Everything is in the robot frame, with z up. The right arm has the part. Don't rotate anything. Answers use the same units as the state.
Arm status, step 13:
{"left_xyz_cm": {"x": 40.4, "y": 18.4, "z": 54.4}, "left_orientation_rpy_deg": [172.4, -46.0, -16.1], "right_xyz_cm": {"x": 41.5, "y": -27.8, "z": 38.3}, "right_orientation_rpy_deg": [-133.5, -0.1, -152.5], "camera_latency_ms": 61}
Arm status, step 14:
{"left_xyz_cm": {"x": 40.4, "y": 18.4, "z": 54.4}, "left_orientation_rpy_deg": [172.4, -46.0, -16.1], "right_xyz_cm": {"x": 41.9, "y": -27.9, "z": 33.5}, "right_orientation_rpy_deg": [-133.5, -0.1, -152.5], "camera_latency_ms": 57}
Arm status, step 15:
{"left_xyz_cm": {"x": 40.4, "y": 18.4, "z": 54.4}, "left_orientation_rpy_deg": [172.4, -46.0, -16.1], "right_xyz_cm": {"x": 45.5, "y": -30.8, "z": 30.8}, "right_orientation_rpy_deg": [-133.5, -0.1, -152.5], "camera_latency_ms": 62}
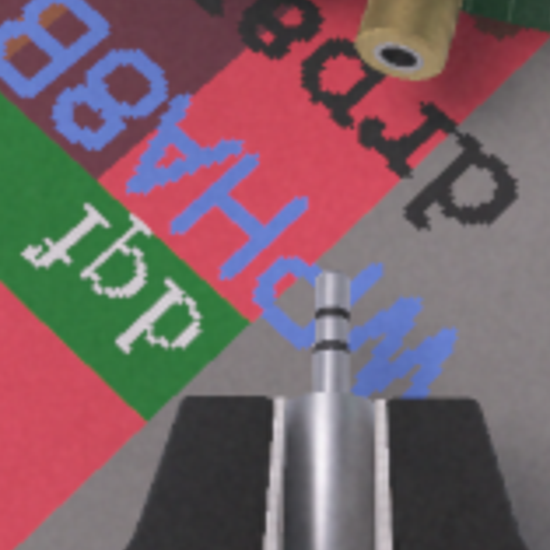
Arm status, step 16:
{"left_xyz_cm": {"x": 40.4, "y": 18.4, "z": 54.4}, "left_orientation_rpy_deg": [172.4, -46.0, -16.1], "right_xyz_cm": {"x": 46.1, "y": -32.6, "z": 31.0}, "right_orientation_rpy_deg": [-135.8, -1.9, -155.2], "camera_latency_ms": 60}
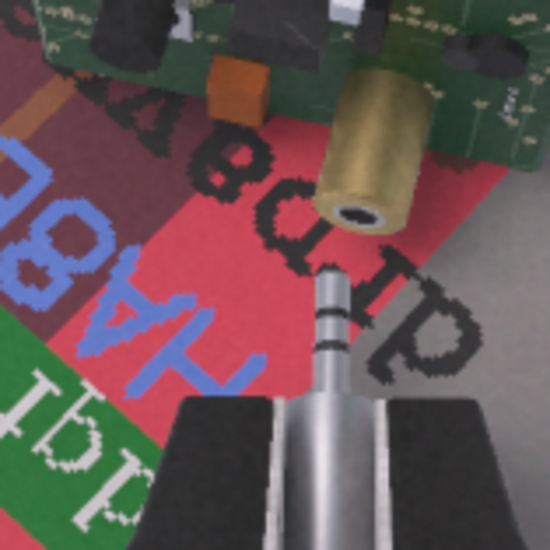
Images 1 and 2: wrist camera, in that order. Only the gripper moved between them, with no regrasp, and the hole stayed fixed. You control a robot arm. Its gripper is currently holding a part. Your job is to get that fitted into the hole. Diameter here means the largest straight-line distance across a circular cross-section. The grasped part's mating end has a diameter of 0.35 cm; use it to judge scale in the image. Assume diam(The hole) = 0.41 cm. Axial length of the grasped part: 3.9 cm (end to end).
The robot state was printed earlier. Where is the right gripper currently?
{"x": 46.1, "y": -32.6, "z": 31.0}
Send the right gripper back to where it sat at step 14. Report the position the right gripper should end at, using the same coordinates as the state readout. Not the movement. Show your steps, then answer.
Now at {"x": 46.1, "y": -32.6, "z": 31.0}
Move by {"x": -4.2, "y": 4.7, "z": 2.5}
x: 46.1 - 4.2 = 41.9
y: -32.6 + 4.7 = -27.9
z: 31.0 + 2.5 = 33.5
=> {"x": 41.9, "y": -27.9, "z": 33.5}
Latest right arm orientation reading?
[-135.8, -1.9, -155.2]
